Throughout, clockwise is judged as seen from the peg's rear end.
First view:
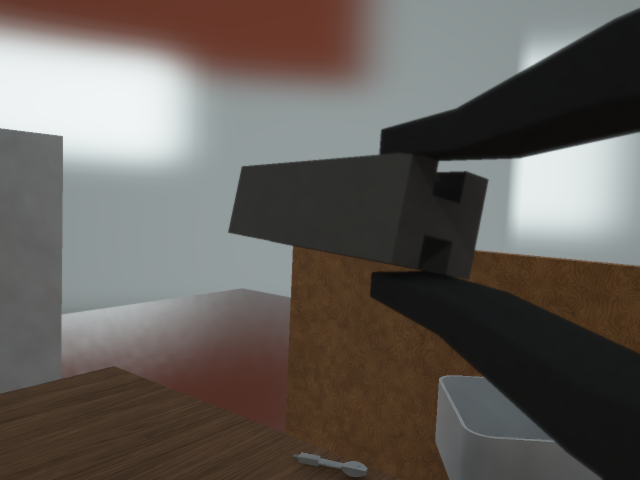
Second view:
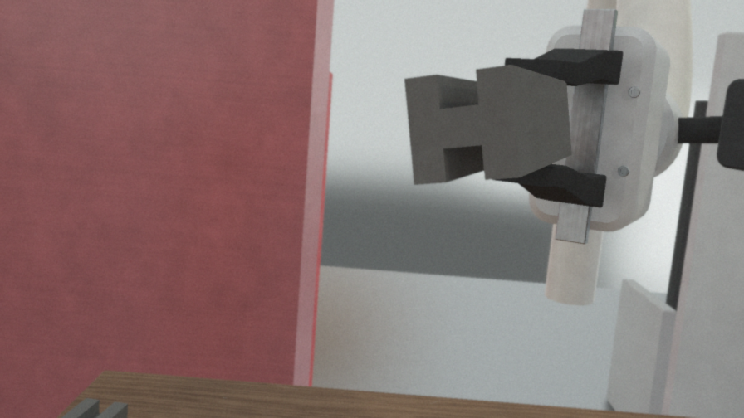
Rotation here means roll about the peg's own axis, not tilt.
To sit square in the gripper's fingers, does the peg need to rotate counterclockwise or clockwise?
counterclockwise
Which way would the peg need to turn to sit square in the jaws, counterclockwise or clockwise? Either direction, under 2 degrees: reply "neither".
counterclockwise
